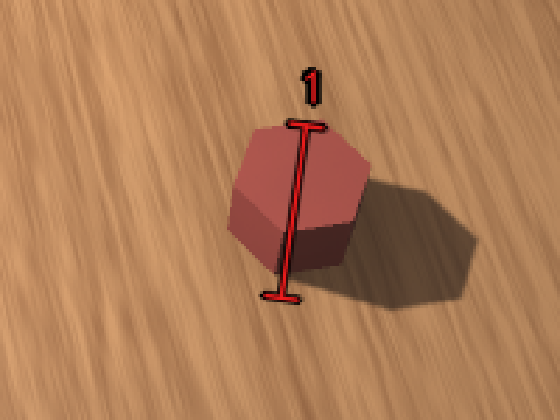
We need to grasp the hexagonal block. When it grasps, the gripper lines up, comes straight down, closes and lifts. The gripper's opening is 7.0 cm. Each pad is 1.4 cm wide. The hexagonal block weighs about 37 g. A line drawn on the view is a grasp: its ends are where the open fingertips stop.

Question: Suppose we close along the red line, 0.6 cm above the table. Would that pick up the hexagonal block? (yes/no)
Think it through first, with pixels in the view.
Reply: Open fingertips: [281, 297] and [306, 125]
Way in: clear.
The fingers overlap it by 2.3 cm from their tips.
Width at the pads: 4.6 cm
Once gripped, the pads press on it head-on.
Weight: about 37 g
Center of mass: [298, 197], 0.1 cm horizontally from the middle of where it's gripped
The pads can hold that.
Answer: yes
